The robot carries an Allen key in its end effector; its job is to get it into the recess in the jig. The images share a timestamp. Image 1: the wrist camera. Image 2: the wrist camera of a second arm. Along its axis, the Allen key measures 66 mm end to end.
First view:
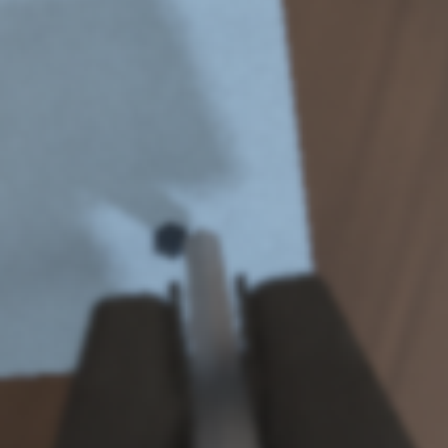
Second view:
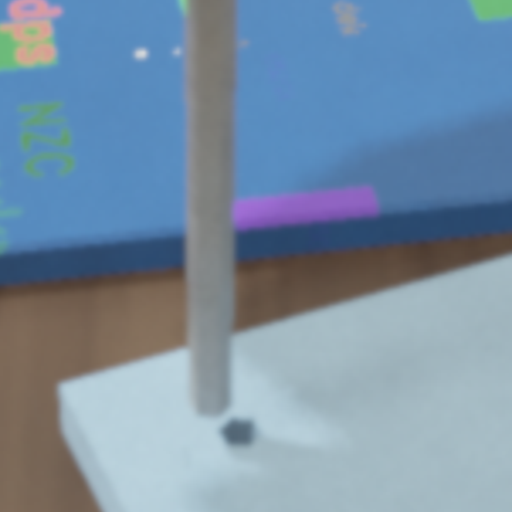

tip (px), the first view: (202, 246)
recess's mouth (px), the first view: (171, 241)
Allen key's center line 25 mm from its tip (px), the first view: (210, 312)
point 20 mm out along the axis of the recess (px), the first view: (171, 286)
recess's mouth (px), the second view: (240, 432)
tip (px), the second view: (210, 406)
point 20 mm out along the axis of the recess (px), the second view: (245, 243)
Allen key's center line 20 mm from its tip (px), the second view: (210, 208)
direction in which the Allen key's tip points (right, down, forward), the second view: [0.07, 0.66, 0.75]
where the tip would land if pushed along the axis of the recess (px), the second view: (209, 440)
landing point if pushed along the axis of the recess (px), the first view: (201, 238)
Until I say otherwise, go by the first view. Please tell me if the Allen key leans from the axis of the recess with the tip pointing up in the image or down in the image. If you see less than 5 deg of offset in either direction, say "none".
none
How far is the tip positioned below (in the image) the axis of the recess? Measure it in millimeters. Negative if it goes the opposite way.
-0.2
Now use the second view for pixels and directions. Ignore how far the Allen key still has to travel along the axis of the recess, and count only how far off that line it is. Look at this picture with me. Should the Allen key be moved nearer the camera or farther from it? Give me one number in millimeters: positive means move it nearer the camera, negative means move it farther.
-1.0 mm
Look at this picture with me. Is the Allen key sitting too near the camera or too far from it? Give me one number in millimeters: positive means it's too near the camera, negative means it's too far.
+1.0 mm
